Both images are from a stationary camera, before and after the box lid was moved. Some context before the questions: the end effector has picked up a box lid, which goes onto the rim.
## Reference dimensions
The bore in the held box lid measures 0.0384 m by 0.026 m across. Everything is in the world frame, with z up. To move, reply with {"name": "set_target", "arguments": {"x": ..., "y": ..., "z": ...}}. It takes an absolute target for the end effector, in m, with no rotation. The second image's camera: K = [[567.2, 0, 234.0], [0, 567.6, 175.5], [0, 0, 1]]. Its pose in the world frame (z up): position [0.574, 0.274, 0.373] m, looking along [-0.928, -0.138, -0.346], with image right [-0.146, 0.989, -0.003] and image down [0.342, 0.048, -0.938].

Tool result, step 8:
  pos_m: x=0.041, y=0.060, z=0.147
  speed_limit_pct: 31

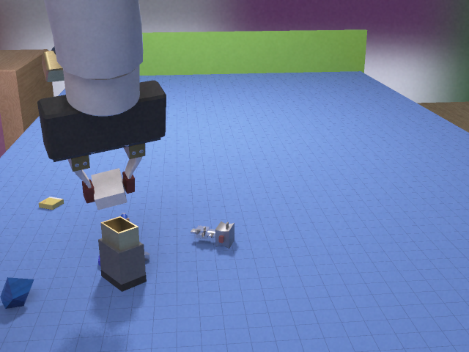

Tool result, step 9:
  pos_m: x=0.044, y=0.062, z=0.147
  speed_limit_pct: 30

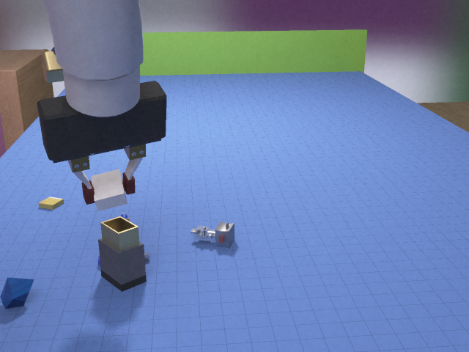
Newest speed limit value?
30%
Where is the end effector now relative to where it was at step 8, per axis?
x=0.003, y=0.002, z=0.000
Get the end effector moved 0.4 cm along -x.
{"name": "set_target", "arguments": {"x": 0.040, "y": 0.062, "z": 0.147}}
